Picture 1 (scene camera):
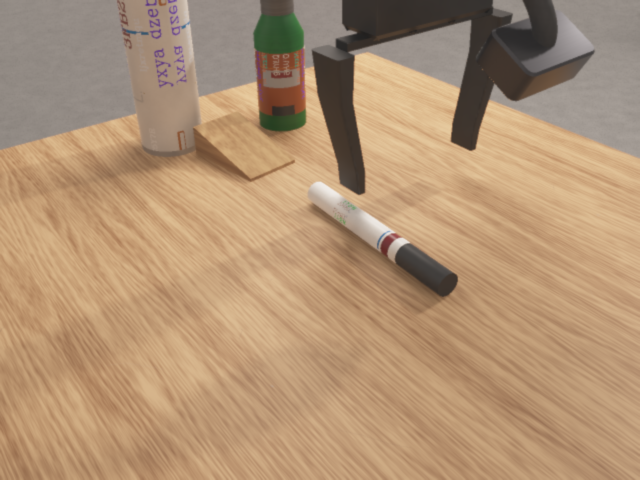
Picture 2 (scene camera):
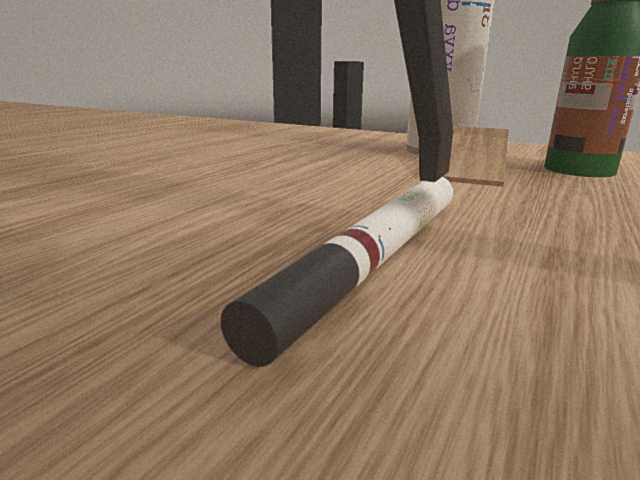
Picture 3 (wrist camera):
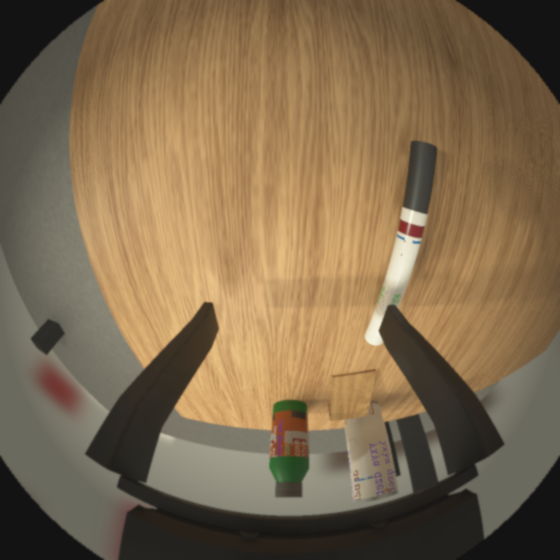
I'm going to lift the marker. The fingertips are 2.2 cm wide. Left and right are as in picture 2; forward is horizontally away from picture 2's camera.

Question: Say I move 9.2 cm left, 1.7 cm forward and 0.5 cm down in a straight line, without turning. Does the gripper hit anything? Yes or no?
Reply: No
